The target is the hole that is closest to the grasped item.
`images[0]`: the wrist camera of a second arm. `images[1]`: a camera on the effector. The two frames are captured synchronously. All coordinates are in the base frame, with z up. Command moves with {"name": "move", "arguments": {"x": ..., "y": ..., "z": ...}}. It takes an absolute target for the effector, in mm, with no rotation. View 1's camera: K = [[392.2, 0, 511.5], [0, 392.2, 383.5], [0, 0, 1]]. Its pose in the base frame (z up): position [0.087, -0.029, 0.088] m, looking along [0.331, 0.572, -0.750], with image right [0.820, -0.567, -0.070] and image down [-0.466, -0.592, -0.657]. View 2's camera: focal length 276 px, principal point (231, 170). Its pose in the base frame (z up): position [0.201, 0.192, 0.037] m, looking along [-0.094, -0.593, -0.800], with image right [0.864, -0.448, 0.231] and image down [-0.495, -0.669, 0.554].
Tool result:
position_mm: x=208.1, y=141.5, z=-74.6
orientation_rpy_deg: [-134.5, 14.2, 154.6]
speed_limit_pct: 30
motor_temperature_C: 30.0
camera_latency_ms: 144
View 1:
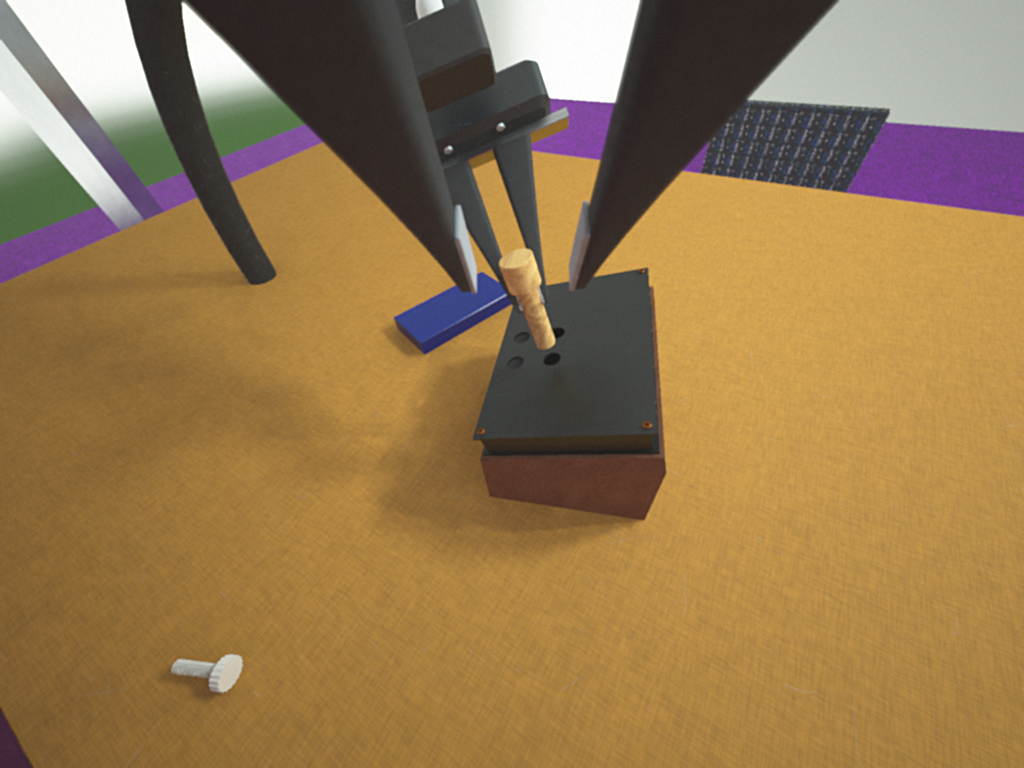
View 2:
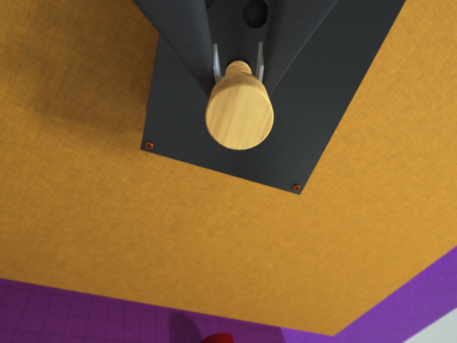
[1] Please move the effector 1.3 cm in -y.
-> {"name": "move", "arguments": {"x": 208.1, "y": 128.5, "z": -74.6}}

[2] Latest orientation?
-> [-134.5, 14.2, 154.6]
